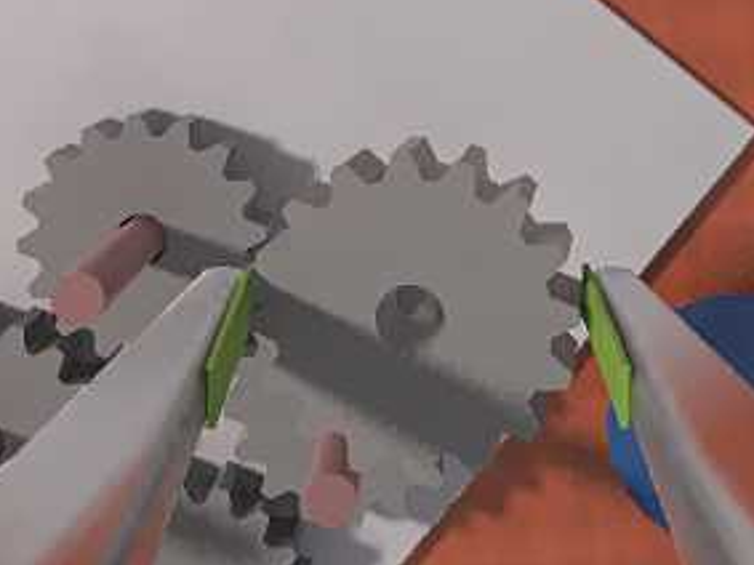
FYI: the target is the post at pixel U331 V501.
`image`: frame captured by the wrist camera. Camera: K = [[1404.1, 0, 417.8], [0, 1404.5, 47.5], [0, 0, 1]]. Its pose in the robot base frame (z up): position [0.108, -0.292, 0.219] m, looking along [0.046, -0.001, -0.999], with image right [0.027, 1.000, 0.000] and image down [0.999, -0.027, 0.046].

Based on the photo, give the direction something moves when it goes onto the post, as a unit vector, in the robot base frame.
[0.00, 0.00, -1.00]
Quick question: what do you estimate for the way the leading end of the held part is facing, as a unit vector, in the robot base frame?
[-0.03, 0.16, -0.99]
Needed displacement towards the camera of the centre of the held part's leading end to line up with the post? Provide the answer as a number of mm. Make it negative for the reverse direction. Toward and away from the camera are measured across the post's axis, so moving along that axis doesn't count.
-30.9
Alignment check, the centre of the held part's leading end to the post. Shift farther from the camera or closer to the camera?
Farther
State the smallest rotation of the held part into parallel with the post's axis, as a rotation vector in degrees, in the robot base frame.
[-9, -2, 0]
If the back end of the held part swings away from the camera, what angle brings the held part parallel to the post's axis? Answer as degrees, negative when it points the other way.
-3
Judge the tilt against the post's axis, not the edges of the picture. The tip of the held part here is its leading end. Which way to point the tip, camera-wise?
Away from the camera.
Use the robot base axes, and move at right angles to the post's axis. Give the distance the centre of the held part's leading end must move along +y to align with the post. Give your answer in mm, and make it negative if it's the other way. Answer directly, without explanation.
-13.9
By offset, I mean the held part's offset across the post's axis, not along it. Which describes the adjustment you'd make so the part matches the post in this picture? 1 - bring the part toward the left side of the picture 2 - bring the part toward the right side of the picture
1
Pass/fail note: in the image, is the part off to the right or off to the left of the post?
Off to the right
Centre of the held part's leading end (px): (427, 291)
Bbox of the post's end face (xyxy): [304, 474, 358, 527]
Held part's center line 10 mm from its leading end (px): (415, 311)
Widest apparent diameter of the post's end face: 54 px
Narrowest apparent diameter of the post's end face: 53 px
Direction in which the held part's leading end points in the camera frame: [0.16, -0.08, 0.98]
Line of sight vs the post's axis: 21°
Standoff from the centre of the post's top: 3.6 mm
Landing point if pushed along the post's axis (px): (427, 286)
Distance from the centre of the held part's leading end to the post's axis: 32.5 mm
